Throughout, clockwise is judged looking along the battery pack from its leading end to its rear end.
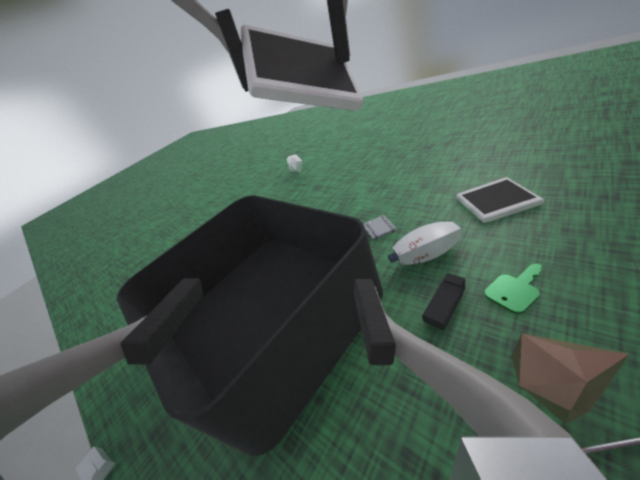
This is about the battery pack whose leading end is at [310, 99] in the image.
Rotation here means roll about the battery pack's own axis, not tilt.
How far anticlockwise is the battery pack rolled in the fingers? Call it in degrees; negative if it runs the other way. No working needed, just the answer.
-25.5
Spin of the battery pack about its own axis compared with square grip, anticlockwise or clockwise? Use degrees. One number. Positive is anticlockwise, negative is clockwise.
-25.5
